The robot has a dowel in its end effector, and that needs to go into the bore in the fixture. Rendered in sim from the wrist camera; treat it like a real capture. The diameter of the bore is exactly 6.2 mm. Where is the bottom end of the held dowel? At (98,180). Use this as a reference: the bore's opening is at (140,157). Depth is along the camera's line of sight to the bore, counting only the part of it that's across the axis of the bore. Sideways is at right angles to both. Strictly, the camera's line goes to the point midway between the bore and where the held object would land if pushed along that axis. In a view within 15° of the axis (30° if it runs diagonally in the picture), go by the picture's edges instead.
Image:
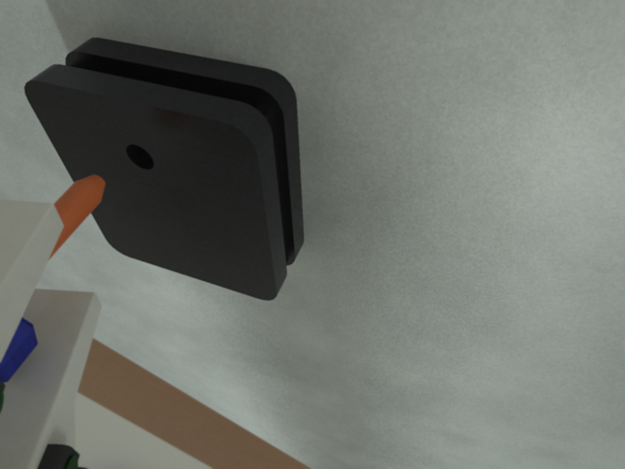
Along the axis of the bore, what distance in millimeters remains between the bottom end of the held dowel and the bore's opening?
10.4 mm
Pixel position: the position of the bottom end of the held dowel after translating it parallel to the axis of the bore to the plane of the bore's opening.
(132,145)
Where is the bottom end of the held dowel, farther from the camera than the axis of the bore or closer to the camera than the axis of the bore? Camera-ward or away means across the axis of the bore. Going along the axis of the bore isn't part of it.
closer
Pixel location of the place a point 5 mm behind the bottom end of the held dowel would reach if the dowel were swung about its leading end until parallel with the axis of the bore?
(80,198)
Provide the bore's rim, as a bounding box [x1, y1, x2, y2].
[126, 144, 153, 169]
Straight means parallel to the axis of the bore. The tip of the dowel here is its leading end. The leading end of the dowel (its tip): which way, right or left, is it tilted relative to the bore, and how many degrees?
Left, 2°
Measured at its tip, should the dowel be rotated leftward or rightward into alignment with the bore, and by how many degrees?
Rightward, 2°
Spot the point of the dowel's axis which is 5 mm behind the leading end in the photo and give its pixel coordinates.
(81,199)
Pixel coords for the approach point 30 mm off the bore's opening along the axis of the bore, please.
(29,272)
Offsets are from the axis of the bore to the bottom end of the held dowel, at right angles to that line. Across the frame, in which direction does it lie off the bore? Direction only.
left
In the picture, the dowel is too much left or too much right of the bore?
Too much left
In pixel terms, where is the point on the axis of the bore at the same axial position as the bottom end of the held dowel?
(107,191)
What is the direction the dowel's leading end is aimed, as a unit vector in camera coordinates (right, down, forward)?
[0.36, -0.74, 0.57]
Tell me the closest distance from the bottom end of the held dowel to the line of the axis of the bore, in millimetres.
2.7
